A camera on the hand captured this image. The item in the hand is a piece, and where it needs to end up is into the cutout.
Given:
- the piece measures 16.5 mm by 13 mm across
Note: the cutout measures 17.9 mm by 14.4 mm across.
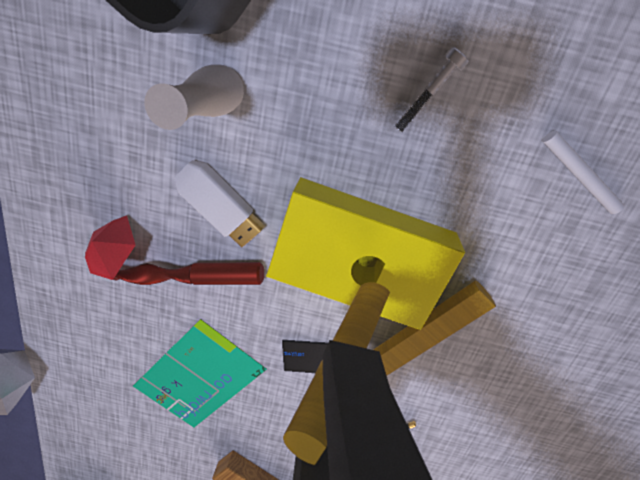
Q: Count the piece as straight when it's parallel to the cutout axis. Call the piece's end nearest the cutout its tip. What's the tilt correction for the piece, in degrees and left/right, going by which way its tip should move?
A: 17° left

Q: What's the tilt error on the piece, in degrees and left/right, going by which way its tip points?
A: 17° right

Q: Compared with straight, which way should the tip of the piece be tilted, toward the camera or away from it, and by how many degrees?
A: Away from the camera, 7°

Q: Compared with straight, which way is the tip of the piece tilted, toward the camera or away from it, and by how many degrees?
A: Toward the camera, 7°

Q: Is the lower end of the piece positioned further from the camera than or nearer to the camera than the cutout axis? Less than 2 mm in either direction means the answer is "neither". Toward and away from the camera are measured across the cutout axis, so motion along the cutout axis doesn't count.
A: Further
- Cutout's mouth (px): [369, 272]
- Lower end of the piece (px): [375, 297]
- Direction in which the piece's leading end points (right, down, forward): [0.39, -0.52, 0.76]
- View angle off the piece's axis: 43°
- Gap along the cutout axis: 16.3 mm
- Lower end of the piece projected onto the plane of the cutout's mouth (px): [375, 278]
